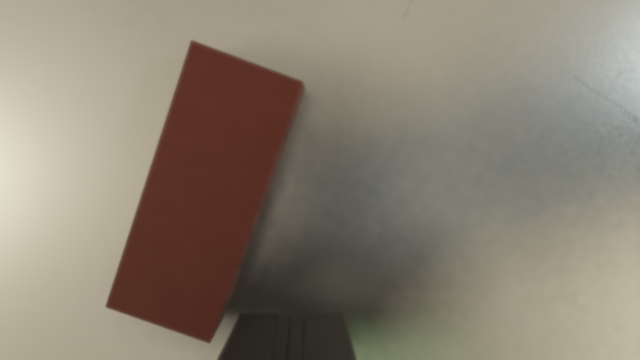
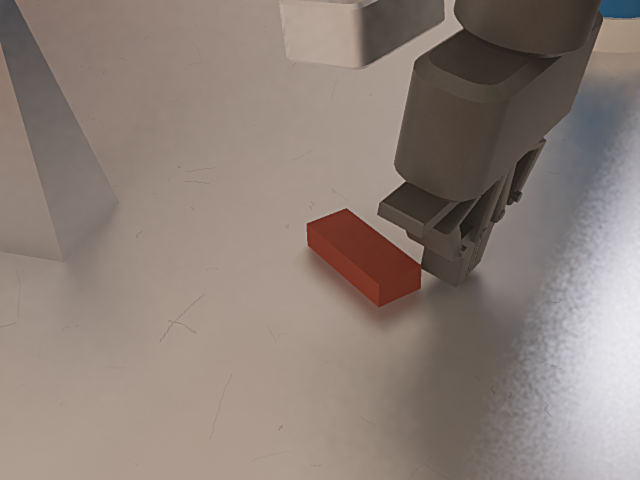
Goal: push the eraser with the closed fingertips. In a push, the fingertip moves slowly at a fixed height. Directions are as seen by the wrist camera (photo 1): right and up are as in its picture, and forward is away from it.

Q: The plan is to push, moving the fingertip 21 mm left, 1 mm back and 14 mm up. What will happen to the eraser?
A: It slides, and turns clockwise by about 35° (seen from above).
